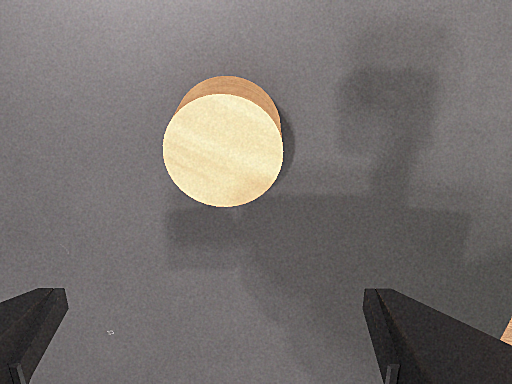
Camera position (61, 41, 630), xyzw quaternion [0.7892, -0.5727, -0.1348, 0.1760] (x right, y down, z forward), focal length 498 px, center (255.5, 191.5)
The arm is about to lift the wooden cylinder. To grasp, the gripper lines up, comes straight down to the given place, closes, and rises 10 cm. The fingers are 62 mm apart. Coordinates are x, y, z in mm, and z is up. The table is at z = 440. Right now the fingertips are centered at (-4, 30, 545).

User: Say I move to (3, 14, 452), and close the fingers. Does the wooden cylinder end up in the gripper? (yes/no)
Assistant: no

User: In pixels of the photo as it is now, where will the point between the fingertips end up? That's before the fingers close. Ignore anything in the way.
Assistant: (282, 140)
